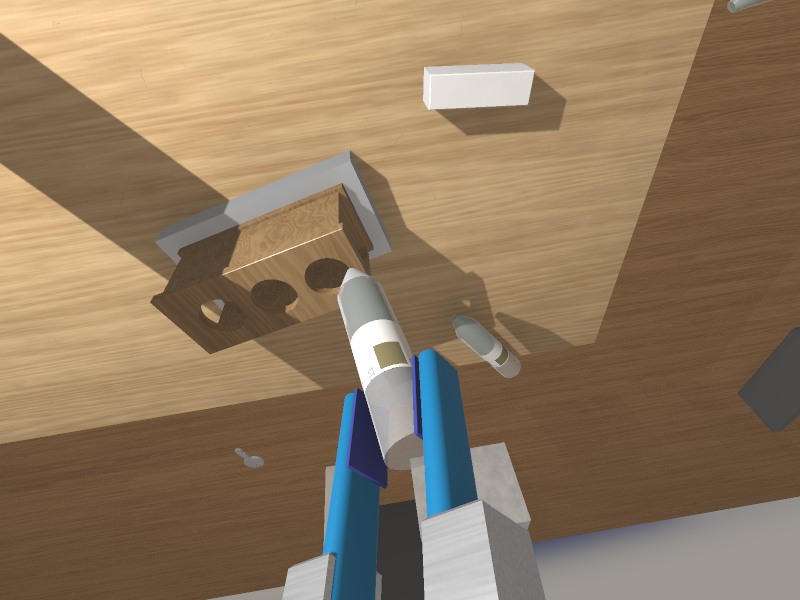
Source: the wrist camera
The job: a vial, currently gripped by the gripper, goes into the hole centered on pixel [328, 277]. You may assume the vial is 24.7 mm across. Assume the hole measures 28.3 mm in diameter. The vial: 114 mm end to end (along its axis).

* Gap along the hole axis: 8.8 mm
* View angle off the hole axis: 38°

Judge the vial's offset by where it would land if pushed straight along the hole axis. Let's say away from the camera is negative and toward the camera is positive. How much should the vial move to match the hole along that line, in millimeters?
-10.8 mm

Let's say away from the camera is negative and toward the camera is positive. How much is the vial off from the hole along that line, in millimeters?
+10.8 mm
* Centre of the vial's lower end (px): (351, 272)
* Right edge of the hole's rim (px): (352, 277)
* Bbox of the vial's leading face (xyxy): [346, 267, 357, 276]
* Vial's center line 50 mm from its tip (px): (373, 329)
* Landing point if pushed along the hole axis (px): (351, 263)
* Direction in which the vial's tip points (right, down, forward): [-0.30, -0.60, 0.74]

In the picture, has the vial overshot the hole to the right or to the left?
It has overshot to the right.

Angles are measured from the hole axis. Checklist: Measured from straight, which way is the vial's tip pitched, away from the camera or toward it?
The tip is pitched 4° away from the camera.

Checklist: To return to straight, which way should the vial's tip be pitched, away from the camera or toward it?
The tip should be pitched 4° toward the camera.
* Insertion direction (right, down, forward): [-0.12, -0.66, 0.74]
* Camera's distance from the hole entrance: 23.3 cm
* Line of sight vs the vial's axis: 36°
